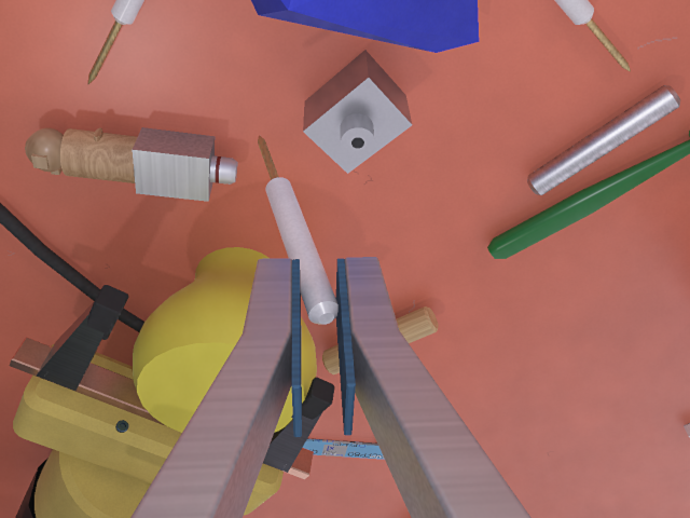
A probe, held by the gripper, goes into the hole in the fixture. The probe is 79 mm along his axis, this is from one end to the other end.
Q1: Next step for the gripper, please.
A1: Tilt the probe's rear end 15 degrees left, pivoting on its tip. Shift the probe 31.0 mm right and 3.0 mm away from the camera. Then guide it straight in.
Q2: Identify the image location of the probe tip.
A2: (259, 135)
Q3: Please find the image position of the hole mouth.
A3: (357, 143)
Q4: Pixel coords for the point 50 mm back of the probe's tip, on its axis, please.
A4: (296, 236)
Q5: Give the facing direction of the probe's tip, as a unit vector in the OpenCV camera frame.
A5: [-0.29, -0.65, 0.70]
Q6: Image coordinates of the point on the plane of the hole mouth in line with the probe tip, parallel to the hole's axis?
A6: (260, 129)
